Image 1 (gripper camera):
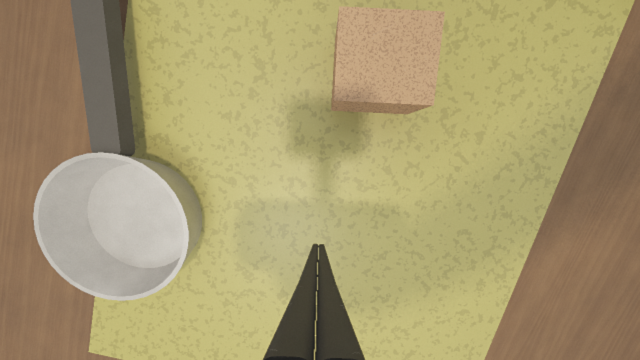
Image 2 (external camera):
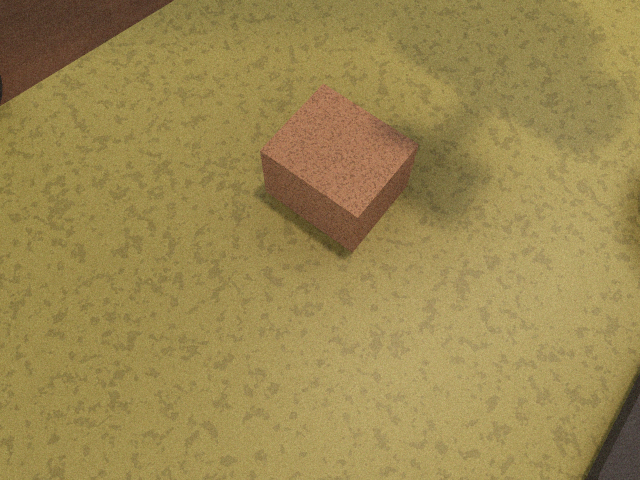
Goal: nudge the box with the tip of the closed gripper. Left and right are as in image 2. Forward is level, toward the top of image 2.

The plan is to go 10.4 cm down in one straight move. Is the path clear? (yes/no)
no
